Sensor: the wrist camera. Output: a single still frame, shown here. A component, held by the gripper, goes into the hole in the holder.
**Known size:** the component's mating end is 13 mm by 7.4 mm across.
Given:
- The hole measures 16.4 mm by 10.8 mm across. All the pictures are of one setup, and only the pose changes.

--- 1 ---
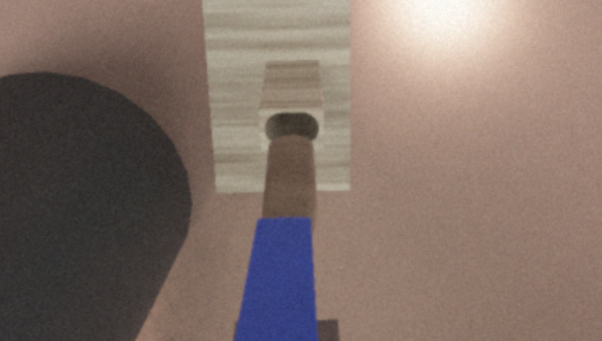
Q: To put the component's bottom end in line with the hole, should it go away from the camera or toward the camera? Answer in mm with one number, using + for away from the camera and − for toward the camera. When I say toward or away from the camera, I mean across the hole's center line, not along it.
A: 0.0
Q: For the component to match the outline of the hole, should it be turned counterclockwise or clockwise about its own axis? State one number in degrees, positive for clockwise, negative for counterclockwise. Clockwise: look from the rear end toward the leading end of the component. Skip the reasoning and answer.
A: 0
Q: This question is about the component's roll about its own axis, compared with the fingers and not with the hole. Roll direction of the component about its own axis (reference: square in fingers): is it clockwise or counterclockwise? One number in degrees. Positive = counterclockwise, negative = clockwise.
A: 0
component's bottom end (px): [291, 142]
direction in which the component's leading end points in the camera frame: [0.01, -0.30, 0.95]

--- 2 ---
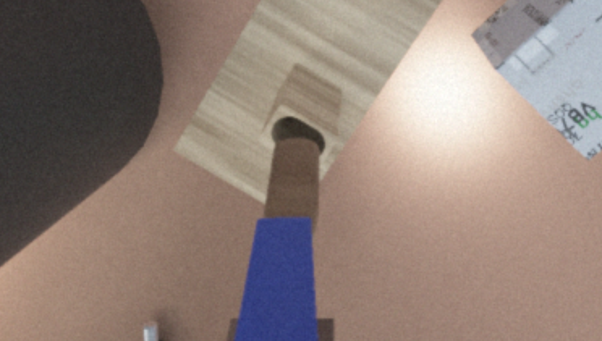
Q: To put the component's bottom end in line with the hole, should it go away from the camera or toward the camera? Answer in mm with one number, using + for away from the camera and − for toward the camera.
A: -1.8
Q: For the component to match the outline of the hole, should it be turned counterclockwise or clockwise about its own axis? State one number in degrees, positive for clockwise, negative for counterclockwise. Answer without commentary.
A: 32
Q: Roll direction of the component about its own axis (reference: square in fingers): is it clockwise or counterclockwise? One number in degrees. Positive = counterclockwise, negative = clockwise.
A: 0
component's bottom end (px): [296, 145]
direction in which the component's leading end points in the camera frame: [0.04, -0.28, 0.96]
